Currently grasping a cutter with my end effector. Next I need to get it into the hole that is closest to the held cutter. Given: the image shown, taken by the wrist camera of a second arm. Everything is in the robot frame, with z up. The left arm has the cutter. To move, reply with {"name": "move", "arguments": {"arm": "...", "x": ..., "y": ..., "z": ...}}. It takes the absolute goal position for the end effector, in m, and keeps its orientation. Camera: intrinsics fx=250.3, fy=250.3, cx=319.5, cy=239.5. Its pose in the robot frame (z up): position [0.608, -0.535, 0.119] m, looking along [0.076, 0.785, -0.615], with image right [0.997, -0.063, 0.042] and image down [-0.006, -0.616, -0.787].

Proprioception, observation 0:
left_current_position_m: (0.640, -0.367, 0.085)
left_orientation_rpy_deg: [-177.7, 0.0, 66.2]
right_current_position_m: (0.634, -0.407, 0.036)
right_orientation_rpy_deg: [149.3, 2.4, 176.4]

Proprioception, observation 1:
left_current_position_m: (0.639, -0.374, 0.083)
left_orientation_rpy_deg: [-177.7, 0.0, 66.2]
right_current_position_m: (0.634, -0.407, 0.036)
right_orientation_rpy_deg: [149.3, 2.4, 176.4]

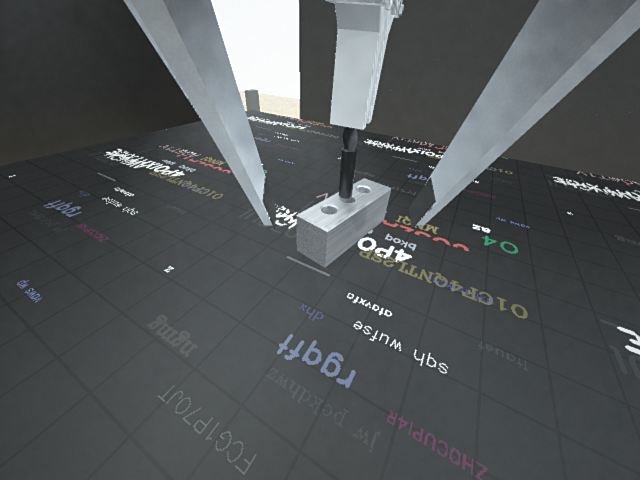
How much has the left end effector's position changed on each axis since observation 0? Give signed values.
(-0.001, -0.007, -0.002)

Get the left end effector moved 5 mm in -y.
{"name": "move", "arguments": {"arm": "left", "x": 0.639, "y": -0.379, "z": 0.083}}
